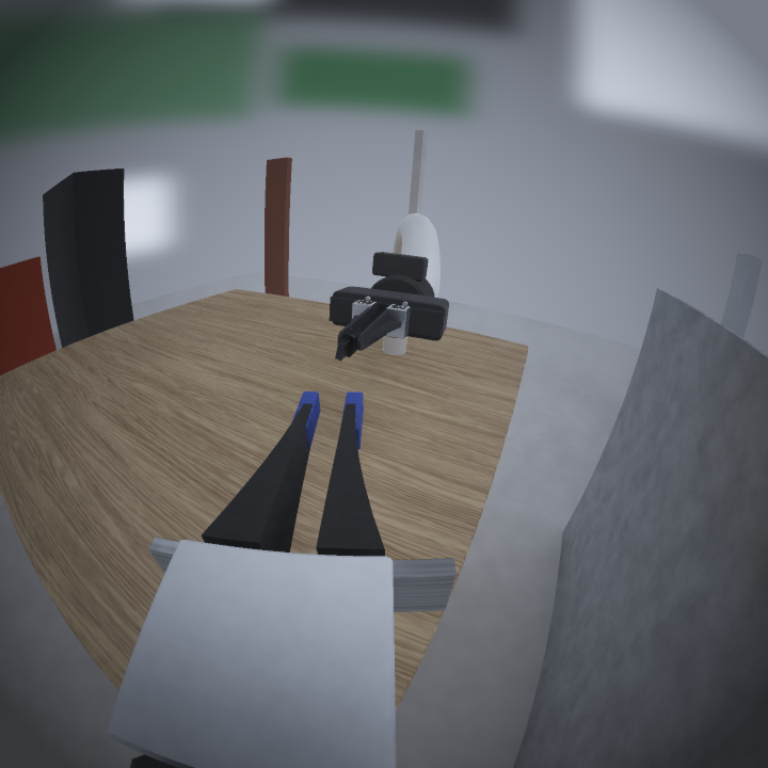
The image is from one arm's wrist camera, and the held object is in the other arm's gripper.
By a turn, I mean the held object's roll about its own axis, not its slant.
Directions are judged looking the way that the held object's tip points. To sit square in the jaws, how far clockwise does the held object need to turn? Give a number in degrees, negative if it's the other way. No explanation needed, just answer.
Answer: 12
